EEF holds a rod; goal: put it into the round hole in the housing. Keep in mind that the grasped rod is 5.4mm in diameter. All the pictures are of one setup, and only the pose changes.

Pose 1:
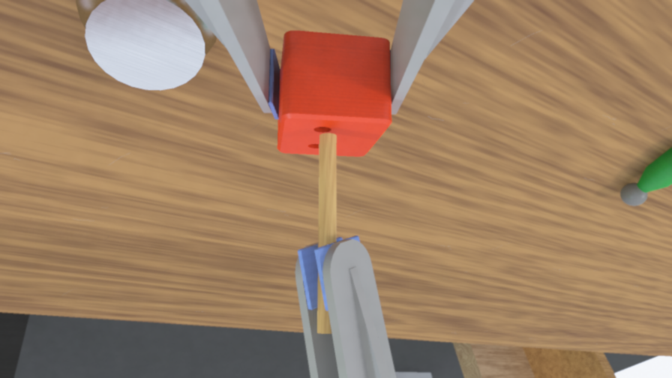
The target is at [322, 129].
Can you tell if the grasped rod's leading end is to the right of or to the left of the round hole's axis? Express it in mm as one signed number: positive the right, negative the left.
2

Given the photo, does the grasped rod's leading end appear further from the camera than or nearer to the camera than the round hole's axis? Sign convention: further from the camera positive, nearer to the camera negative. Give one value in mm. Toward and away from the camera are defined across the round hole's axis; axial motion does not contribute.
0

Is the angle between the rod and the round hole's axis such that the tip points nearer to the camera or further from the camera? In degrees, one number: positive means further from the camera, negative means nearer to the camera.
0

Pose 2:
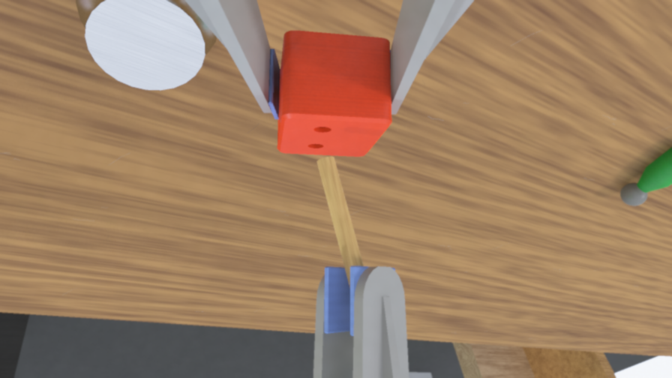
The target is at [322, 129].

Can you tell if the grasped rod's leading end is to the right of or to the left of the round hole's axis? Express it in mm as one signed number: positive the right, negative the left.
1

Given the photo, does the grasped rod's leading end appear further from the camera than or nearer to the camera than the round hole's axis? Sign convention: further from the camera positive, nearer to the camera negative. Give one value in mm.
-4

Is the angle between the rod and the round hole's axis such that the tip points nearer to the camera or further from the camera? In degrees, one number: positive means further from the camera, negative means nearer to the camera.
1

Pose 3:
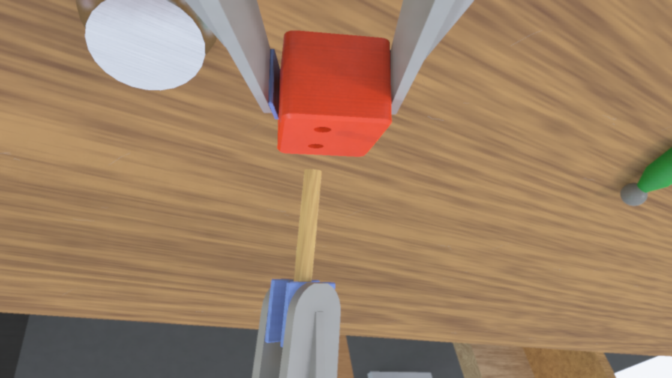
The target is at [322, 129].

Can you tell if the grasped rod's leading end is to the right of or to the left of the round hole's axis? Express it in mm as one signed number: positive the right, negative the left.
-3

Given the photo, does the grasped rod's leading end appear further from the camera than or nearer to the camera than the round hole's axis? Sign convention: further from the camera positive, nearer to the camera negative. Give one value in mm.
-1

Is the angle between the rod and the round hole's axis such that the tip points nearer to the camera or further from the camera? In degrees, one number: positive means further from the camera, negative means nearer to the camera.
-4

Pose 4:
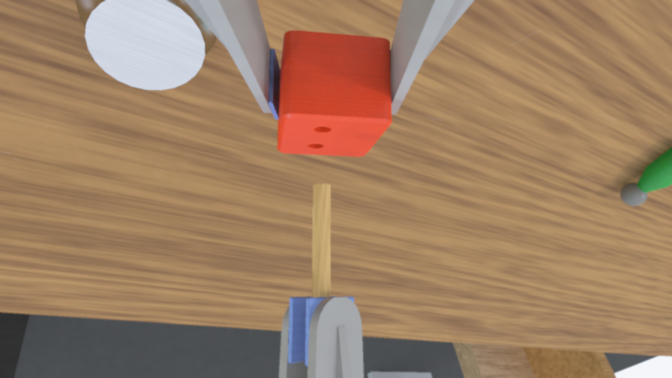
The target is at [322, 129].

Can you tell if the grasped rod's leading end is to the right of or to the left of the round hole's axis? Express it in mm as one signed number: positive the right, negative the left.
0

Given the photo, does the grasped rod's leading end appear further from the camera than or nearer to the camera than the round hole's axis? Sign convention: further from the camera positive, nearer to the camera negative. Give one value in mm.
0

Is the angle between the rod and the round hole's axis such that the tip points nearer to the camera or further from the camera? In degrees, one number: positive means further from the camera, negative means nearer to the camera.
0

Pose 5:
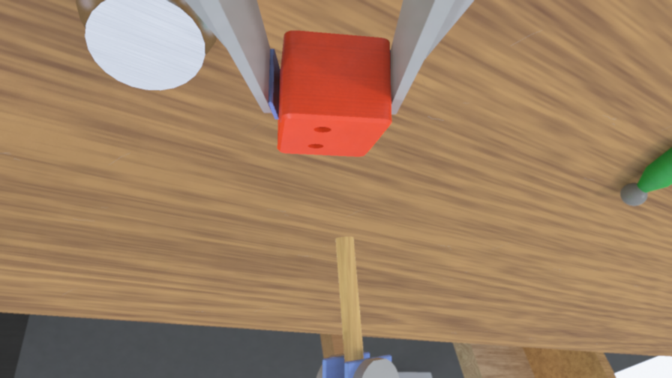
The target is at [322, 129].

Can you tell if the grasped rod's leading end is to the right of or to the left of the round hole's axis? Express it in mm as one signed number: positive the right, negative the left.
7

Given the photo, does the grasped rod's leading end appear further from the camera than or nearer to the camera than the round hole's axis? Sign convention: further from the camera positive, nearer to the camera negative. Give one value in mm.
-1

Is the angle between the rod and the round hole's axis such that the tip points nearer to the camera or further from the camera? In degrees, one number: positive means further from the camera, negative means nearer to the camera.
3

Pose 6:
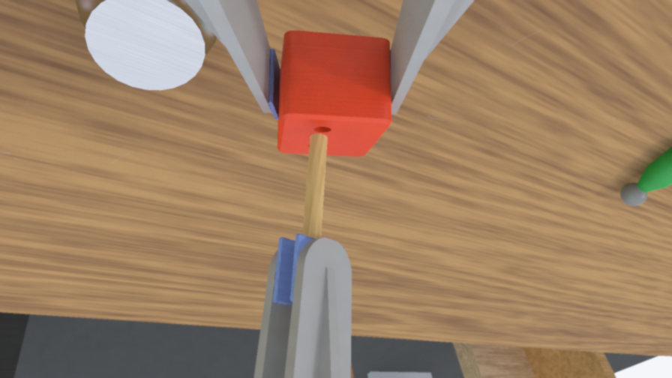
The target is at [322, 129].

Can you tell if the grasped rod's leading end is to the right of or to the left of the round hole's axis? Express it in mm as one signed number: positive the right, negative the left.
-1

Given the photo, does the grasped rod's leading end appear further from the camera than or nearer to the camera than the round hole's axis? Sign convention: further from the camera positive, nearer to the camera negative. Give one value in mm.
-1

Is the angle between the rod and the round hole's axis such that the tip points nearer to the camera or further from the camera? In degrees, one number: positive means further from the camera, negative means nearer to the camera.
9

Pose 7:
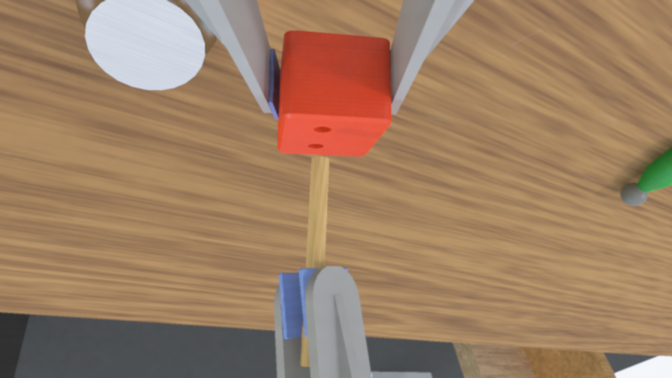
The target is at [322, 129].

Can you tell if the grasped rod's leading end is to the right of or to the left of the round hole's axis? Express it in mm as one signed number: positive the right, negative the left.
-1

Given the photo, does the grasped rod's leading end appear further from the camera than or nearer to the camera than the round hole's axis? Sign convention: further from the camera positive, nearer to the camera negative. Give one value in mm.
-3

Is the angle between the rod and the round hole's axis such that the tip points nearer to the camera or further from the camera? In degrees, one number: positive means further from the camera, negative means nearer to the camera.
2

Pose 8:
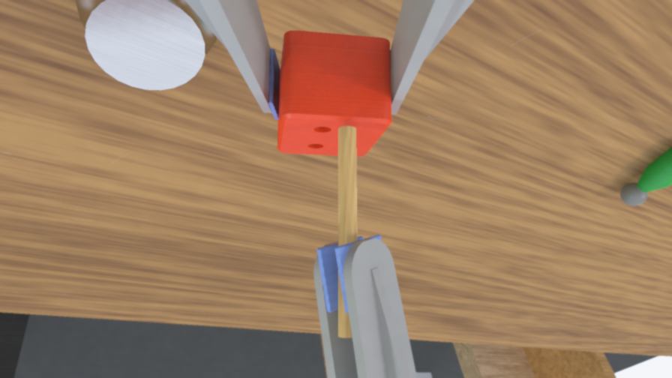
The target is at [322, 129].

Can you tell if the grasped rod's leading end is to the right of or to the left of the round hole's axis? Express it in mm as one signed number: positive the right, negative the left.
8

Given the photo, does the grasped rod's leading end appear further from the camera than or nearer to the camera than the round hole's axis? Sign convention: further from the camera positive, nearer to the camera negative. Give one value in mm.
-8

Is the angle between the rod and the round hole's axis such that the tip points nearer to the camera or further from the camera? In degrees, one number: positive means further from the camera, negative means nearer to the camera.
0
